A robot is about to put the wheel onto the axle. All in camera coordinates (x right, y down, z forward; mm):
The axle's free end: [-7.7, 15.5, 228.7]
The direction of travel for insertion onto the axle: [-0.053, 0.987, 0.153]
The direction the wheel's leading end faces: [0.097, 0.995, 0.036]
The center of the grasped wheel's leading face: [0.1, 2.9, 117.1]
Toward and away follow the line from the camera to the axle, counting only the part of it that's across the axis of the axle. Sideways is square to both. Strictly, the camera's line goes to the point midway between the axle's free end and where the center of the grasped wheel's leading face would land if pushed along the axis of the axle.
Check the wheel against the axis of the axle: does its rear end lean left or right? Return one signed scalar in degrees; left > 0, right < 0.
8.5
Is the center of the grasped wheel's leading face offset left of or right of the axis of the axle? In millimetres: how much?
Right, 5 mm
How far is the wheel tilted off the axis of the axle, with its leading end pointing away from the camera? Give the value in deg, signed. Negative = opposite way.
-6.9
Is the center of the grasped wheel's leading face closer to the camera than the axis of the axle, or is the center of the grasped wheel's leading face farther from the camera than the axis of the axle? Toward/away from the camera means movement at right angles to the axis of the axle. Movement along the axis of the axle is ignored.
Closer
